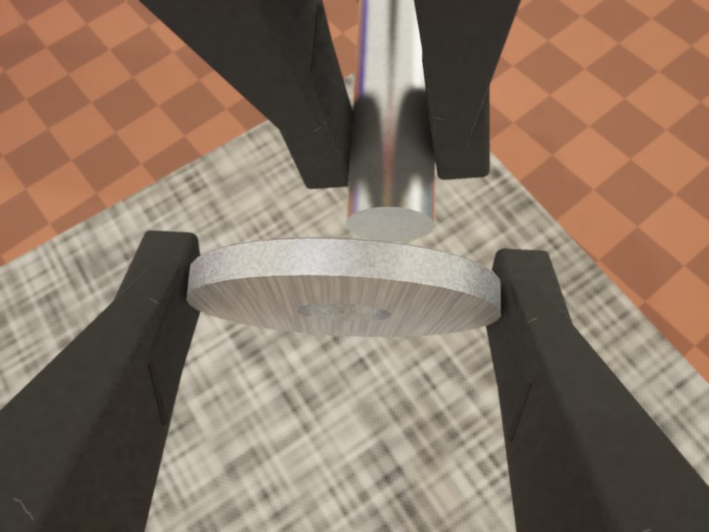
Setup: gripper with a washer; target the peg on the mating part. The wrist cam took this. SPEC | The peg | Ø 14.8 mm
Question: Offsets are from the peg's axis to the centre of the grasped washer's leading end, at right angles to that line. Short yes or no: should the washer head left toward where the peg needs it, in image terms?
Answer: No

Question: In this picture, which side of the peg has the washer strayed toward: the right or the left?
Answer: It has strayed toward the left.

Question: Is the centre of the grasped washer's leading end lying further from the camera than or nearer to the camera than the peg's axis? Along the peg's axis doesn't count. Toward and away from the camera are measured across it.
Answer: further

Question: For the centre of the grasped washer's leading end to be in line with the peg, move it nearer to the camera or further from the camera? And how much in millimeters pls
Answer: nearer, 1.6 mm

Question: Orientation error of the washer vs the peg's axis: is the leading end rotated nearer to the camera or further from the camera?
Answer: nearer

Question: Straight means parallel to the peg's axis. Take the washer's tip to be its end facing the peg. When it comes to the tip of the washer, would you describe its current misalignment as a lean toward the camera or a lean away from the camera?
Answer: Toward

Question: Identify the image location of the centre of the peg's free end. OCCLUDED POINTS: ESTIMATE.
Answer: (390, 225)

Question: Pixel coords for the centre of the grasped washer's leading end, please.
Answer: (345, 282)

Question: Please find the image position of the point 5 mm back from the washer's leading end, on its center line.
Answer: (343, 312)

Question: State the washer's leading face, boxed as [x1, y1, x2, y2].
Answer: [190, 236, 499, 311]

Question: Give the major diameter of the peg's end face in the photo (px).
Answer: 88 px

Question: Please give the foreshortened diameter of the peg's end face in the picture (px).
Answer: 35 px

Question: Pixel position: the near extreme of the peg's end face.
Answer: (392, 206)

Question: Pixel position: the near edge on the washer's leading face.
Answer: (340, 237)

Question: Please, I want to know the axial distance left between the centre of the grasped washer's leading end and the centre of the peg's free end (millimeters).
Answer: 9.9 mm

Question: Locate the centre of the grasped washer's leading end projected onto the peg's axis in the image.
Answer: (388, 281)

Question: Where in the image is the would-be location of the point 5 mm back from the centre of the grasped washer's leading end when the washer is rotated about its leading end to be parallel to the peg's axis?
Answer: (343, 312)

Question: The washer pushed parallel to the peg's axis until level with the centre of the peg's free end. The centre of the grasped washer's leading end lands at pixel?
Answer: (348, 227)
